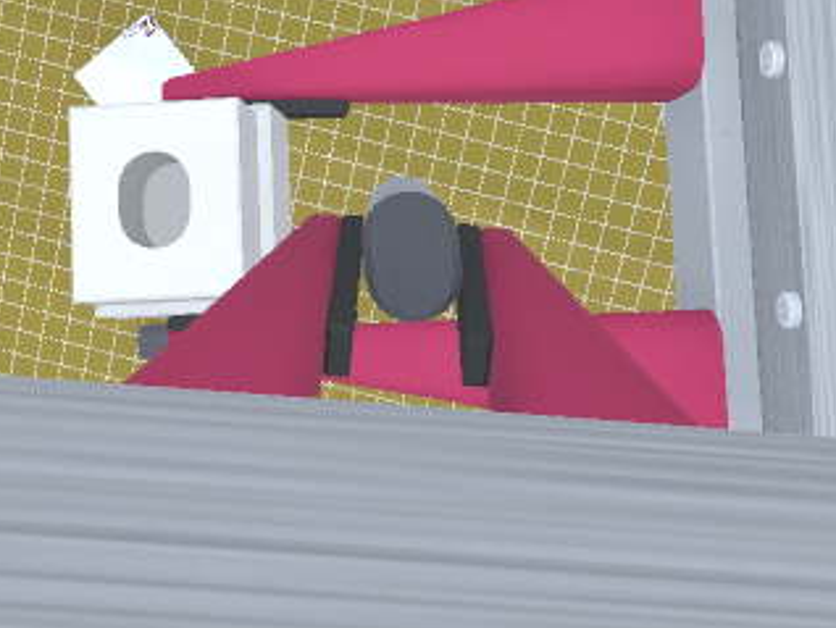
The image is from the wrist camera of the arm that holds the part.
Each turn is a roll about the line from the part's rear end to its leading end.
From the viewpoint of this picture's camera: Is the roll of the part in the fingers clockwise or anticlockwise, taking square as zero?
Anticlockwise

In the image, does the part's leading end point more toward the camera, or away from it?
Away
